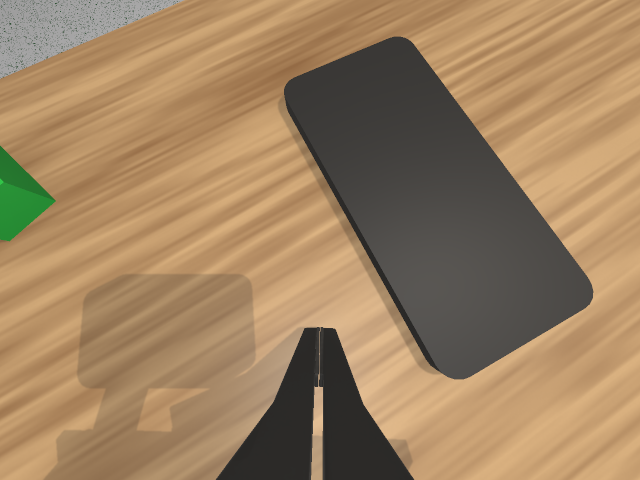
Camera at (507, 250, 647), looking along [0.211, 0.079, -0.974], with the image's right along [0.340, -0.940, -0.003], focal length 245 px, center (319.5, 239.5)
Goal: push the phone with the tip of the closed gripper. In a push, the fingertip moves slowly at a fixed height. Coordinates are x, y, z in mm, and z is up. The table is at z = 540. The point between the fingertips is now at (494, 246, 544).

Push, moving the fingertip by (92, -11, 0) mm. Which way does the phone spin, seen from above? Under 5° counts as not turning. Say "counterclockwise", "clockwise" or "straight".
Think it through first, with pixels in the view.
The push goes from (319, 332) to (408, 146).
In the view, it goes mostly up.
The center of mass is at (419, 184).
The push's line passes left of the center of mass.
Pushing up, left of the center of mass, turns it clockwise.
Answer: clockwise

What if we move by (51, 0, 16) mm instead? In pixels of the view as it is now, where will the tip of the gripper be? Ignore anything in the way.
(366, 202)

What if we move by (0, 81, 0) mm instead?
(139, 263)
